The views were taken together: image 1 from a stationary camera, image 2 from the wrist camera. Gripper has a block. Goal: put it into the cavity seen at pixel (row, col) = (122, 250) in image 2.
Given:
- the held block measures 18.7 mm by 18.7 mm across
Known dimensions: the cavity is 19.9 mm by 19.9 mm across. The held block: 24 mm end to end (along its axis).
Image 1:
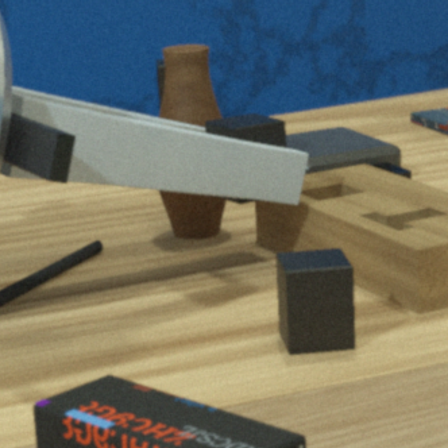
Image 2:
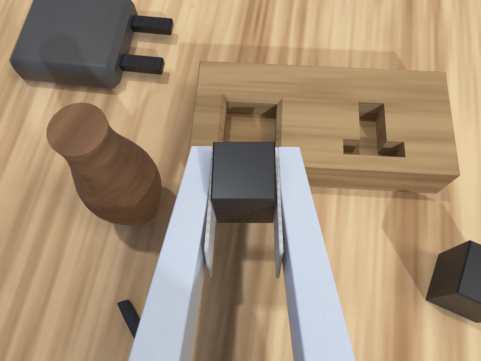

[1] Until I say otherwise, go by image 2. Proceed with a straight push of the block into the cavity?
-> No. Turn the block 2.8° clockwise, as seen from its back end. Move the block 0.001 m to the right and 0.031 m away from the viewer. Then push it straight in.
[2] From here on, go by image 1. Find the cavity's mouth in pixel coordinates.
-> [331, 188]
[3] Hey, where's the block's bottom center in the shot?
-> [249, 195]
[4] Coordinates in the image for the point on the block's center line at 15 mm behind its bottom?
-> [246, 149]
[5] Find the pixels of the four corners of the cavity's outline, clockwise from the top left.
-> [290, 186], [340, 177], [372, 189], [320, 198]
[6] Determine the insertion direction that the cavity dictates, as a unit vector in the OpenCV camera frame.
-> [0.04, 0.94, 0.34]
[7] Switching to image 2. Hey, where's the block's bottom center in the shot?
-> [245, 197]
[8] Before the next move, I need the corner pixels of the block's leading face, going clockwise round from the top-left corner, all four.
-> [221, 173], [270, 173], [271, 221], [219, 221]
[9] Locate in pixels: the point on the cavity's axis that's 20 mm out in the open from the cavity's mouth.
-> [250, 92]
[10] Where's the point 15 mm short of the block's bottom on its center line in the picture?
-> [244, 181]
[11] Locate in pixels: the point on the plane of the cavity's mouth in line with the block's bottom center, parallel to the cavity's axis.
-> [245, 199]
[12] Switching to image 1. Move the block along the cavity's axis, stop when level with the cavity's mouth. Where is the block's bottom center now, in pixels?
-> [249, 202]
